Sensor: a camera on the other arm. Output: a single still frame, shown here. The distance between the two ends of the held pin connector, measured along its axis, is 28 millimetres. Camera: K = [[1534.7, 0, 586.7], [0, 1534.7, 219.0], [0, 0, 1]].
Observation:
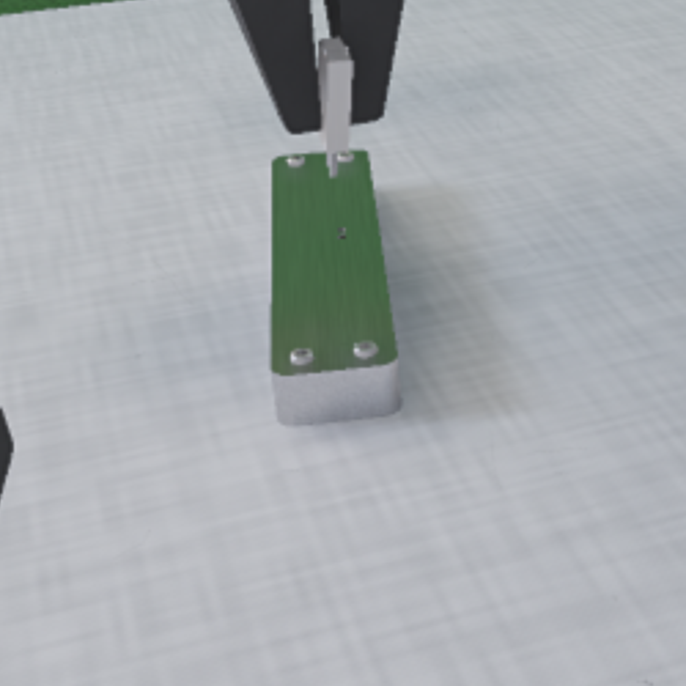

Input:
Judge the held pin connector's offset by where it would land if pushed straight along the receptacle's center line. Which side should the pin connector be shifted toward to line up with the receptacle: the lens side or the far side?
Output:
the far side
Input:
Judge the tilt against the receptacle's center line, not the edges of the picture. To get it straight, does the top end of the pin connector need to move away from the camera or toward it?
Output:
Away
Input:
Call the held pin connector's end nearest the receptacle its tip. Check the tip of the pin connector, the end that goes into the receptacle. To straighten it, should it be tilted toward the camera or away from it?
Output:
Toward the camera
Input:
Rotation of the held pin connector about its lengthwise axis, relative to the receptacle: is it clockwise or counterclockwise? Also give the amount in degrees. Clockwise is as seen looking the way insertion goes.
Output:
Unclear from this view: somewhere between 12° clockwise and 43° counterclockwise. I'd look again from closer, or from another side.
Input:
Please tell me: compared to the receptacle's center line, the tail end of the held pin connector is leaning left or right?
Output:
right
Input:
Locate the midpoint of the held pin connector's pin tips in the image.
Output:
(331,169)
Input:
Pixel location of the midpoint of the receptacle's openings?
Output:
(341,233)
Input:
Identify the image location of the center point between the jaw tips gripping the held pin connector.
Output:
(333,125)
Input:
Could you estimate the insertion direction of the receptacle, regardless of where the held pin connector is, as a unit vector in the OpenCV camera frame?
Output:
[0.02, 0.91, 0.42]
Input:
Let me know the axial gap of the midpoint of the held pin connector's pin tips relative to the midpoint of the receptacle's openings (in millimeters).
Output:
18.4
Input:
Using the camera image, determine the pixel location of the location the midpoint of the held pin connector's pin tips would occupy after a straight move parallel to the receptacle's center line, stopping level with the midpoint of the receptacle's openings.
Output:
(339,253)
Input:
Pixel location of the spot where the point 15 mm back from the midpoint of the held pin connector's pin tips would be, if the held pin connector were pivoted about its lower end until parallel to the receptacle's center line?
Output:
(324,97)
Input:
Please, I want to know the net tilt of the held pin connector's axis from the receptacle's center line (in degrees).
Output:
17
